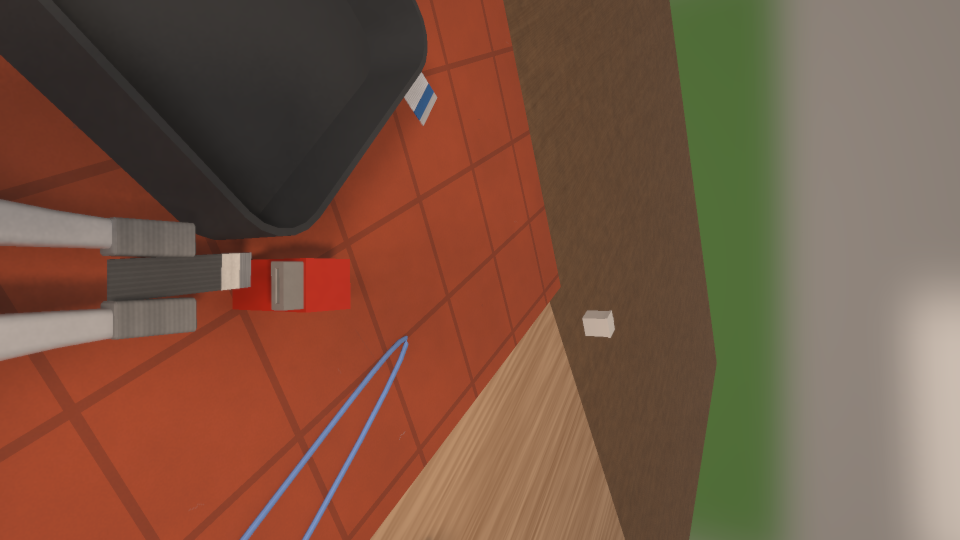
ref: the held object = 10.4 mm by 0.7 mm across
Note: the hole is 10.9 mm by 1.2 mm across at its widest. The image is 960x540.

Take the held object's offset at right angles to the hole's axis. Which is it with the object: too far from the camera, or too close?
Too close to the camera, 0.8 mm.
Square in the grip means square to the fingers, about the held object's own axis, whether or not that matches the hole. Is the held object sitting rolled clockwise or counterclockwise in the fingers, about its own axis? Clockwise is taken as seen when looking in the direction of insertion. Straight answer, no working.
Clockwise
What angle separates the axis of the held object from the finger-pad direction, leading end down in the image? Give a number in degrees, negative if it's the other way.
-4
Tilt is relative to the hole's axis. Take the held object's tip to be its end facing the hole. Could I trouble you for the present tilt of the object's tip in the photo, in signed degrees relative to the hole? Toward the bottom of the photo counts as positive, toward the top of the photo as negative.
-4°
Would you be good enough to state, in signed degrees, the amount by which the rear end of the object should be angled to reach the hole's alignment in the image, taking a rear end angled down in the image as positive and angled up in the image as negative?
-4°
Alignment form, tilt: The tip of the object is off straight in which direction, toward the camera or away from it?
The tip is off straight by 5° away from the camera.
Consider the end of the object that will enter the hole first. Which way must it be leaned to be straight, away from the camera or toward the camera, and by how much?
Toward the camera, 5°
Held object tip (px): (250, 269)
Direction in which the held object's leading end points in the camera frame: [0.45, -0.07, 0.89]
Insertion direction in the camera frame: [0.52, 0.00, 0.86]
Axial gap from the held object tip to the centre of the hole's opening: 10.4 mm
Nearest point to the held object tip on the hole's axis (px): (248, 286)
